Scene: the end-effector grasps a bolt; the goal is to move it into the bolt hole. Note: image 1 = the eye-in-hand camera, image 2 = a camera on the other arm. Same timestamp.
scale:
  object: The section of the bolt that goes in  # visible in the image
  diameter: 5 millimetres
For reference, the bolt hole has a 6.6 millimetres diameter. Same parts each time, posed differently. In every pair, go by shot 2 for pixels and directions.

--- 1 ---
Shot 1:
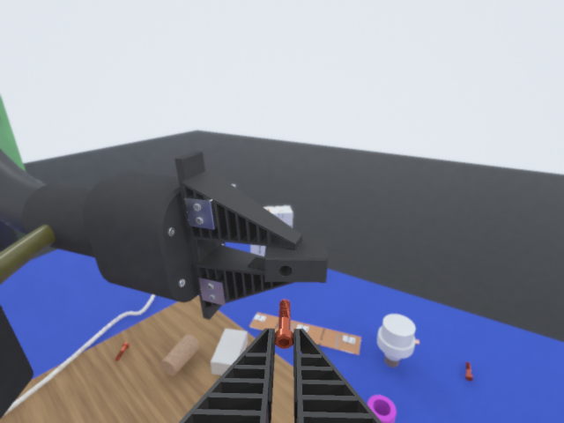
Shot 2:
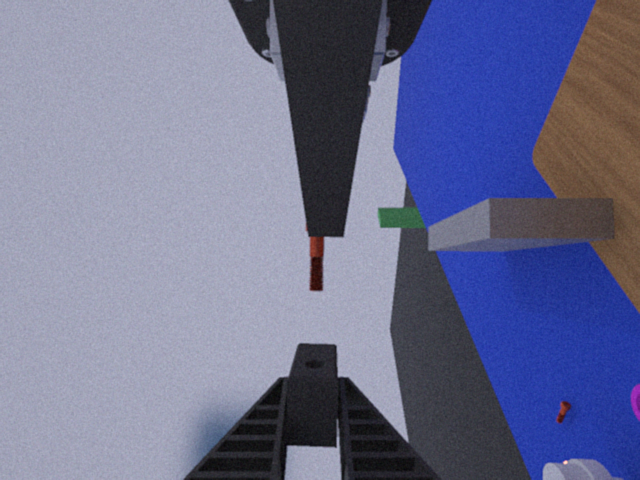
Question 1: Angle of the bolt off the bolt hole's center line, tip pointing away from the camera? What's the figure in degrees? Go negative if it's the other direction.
0

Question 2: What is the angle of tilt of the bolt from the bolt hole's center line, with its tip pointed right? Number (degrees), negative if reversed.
0
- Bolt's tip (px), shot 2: (316, 290)
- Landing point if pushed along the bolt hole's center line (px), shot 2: (315, 363)

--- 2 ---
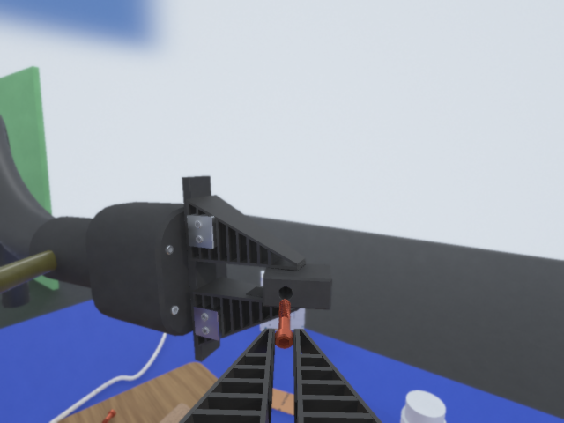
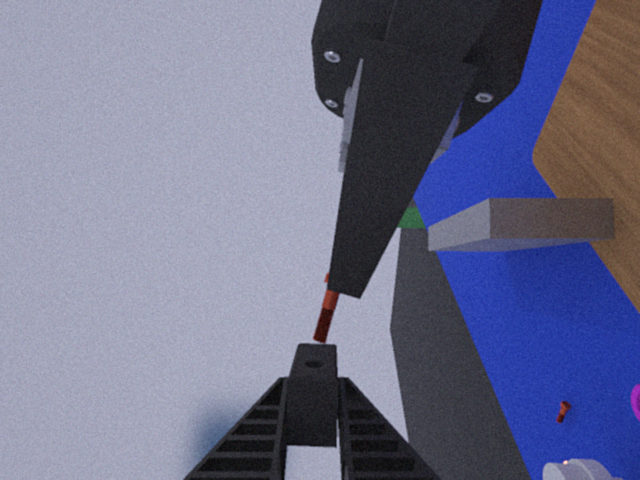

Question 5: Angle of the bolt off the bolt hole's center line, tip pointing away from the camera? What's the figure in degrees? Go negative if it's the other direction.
-3

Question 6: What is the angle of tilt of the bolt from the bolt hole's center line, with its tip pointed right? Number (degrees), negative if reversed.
-15
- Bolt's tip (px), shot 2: (319, 340)
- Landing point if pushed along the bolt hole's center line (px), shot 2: (318, 363)

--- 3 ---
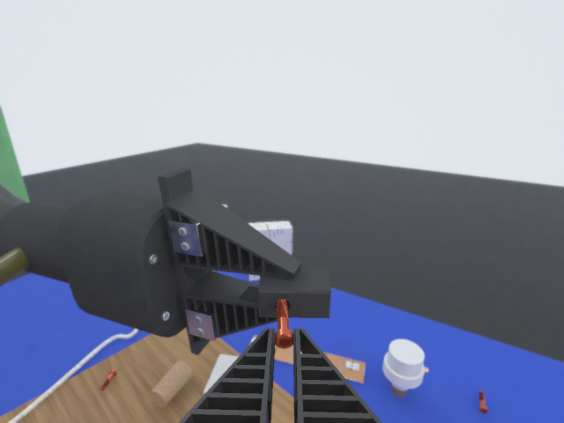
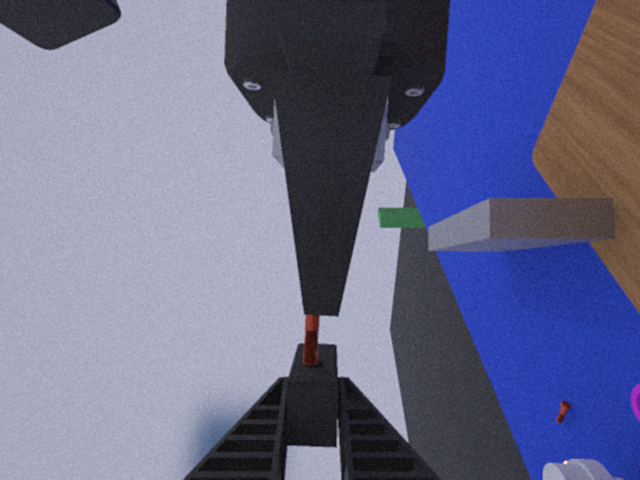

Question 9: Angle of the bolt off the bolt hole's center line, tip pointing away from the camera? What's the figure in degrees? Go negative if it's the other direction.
-4

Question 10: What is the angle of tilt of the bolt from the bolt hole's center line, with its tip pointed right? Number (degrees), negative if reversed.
-2
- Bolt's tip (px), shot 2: (309, 363)
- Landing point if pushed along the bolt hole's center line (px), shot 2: (309, 364)

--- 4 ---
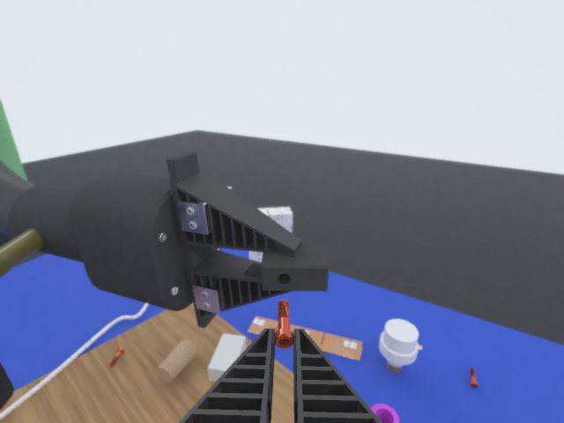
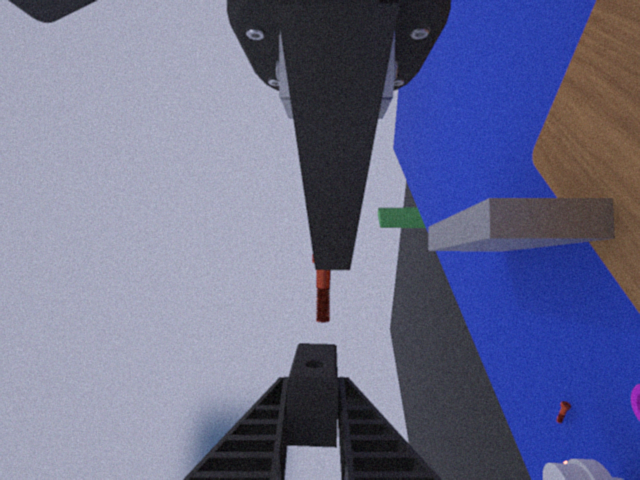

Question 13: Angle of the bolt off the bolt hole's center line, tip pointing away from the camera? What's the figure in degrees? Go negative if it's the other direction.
-2

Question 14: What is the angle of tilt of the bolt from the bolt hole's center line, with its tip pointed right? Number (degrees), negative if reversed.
0
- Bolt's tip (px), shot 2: (322, 321)
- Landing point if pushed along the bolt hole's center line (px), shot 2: (322, 364)
